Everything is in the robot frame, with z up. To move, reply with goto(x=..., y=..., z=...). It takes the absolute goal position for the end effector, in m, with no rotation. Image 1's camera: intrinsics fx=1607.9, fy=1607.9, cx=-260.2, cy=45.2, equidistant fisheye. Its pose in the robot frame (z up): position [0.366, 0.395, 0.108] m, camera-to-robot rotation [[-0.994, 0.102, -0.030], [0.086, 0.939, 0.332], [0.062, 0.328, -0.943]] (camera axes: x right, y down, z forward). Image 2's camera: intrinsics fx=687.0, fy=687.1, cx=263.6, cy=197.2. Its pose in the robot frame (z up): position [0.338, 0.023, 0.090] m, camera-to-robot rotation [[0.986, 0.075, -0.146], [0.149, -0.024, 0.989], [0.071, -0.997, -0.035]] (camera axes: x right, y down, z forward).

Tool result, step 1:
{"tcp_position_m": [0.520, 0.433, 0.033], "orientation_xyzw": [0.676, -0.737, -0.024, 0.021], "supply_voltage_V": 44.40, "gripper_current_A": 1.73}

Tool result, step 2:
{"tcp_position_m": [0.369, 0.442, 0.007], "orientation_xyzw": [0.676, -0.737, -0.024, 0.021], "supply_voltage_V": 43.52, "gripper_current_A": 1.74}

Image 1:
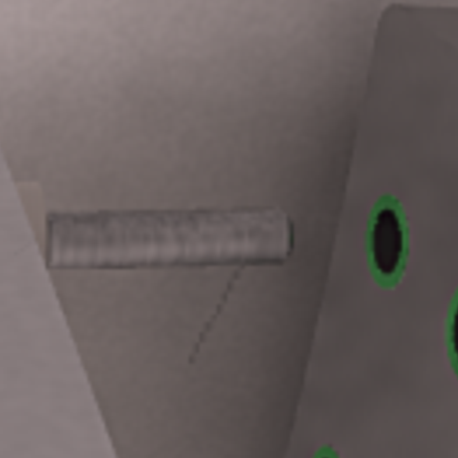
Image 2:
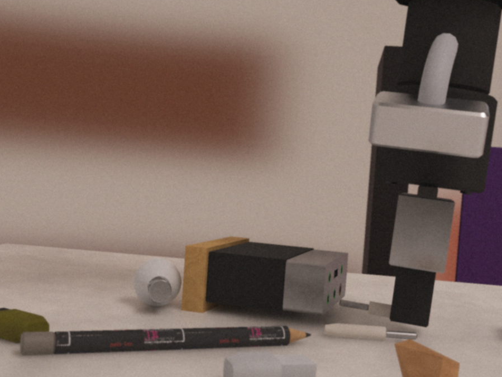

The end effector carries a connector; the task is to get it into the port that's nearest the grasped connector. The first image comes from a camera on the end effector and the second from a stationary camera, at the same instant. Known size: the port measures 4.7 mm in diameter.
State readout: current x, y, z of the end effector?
[0.369, 0.442, 0.007]

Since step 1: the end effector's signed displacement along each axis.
[-0.151, 0.009, -0.026]

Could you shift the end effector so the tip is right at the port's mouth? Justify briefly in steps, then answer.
Now at [0.369, 0.442, 0.007]
Move by [-0.007, 0.001, 0.001]
x: 0.369 - 0.007 = 0.362
y: 0.442 + 0.001 = 0.443
z: 0.007 + 0.001 = 0.008
Answer: goto(x=0.362, y=0.443, z=0.008)
